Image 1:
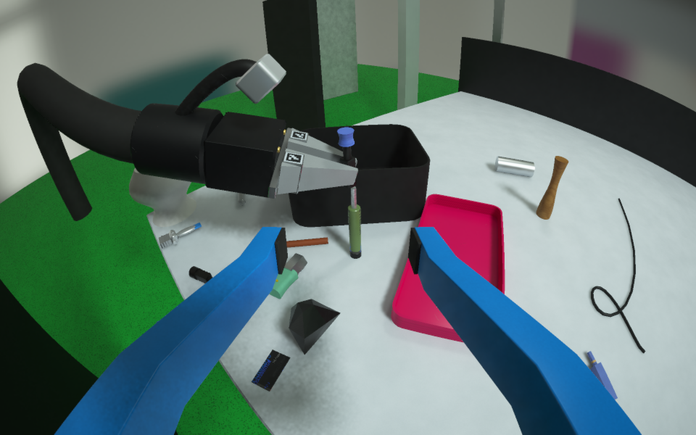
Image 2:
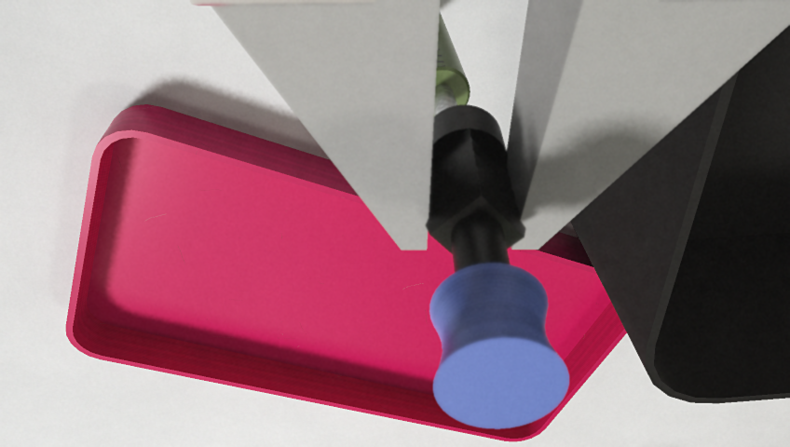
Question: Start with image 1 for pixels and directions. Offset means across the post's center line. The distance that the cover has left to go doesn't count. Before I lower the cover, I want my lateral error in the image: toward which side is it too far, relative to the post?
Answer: The left.
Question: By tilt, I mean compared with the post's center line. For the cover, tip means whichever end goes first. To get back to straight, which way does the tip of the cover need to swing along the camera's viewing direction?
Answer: Toward the camera
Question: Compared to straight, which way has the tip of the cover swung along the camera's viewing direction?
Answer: Away from the camera
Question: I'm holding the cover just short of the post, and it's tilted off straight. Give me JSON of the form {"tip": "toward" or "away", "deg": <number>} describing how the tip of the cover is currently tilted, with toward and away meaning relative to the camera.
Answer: {"tip": "away", "deg": 5}
